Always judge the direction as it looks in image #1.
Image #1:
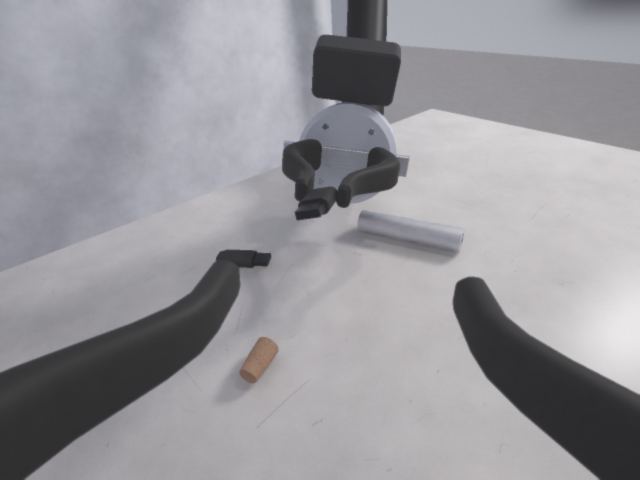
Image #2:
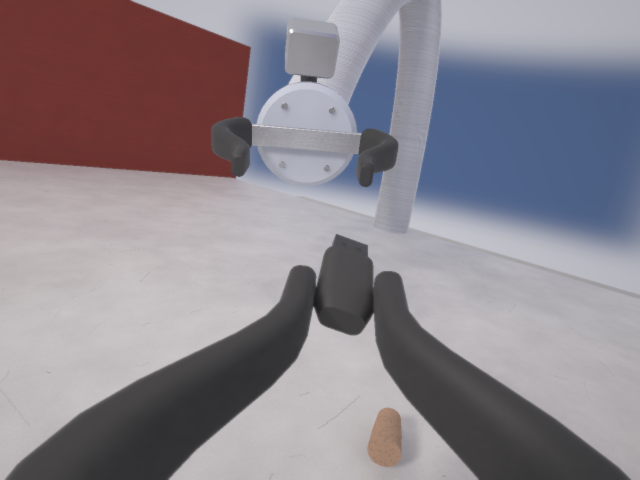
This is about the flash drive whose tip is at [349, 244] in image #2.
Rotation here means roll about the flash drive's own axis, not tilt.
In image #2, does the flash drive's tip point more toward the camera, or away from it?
away
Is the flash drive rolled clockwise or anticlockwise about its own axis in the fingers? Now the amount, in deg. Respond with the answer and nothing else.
17 degrees anticlockwise
